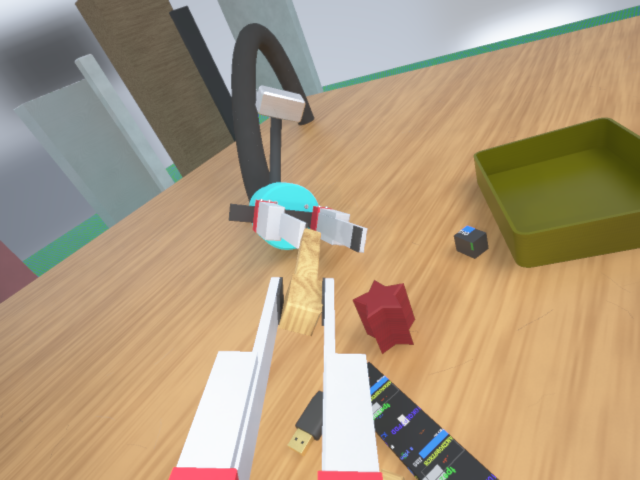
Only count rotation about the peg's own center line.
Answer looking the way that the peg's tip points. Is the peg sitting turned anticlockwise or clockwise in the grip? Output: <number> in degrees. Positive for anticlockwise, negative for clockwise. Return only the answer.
-17

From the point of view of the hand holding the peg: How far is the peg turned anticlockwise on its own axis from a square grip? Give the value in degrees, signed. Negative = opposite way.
-17

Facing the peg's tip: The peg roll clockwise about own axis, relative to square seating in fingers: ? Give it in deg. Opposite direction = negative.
-17

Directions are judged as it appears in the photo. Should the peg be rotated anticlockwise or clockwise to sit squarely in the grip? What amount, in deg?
anticlockwise, 17 deg
